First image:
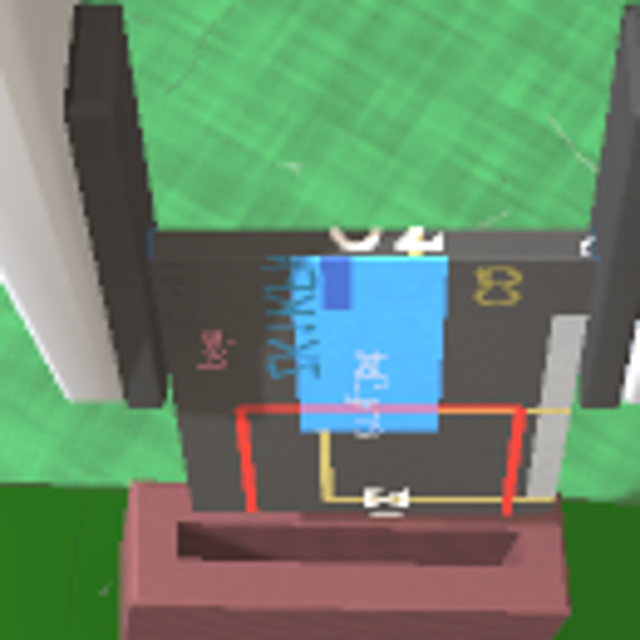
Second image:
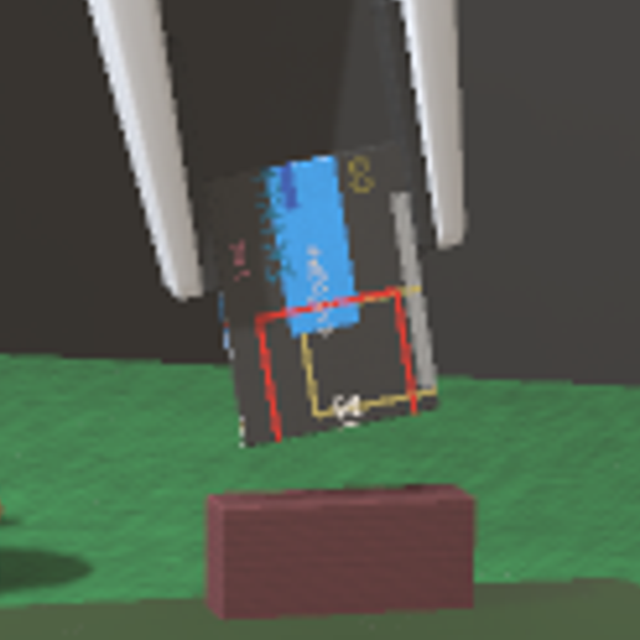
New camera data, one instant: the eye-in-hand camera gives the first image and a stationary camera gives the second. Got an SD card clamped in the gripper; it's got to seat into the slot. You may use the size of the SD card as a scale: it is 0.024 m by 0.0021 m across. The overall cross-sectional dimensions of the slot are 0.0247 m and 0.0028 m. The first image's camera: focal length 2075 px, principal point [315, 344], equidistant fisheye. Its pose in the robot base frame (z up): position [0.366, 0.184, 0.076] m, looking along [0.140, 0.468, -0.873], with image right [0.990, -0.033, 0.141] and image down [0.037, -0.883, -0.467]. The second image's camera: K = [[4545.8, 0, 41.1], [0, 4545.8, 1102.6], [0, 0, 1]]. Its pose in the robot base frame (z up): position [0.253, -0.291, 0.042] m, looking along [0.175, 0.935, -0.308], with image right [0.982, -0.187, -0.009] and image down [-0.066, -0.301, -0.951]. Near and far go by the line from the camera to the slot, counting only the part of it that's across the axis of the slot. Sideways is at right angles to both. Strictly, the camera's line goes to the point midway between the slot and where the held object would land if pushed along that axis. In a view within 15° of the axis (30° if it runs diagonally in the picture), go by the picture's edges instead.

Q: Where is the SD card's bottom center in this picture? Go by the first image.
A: [372, 500]
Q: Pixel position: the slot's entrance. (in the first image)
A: [352, 545]
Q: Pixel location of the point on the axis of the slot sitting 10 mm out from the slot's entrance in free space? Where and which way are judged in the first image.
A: [376, 487]
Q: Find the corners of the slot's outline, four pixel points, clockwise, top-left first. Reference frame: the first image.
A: [178, 522], [521, 530], [524, 566], [178, 559]
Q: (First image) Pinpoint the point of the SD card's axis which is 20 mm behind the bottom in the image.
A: [372, 352]
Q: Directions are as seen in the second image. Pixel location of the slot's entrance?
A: [340, 494]
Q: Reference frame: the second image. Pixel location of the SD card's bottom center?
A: [341, 427]
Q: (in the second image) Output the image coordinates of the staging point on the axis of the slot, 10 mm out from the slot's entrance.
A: [341, 412]
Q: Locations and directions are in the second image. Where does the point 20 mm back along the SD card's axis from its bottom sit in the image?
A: [315, 262]
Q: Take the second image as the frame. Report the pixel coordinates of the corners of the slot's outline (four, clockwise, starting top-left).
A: [238, 496], [435, 488], [442, 492], [243, 500]
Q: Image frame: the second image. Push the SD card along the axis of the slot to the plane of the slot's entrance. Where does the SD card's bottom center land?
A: [340, 494]
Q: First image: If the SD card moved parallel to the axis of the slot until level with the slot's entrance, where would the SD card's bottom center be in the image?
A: [353, 546]
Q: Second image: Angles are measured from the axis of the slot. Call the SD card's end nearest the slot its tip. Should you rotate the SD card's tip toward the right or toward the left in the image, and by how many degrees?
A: Toward the left, 10°
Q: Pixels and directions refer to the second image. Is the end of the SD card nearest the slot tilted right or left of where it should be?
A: right
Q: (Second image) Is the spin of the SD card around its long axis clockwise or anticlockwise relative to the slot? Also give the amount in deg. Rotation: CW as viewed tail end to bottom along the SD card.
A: 3° clockwise
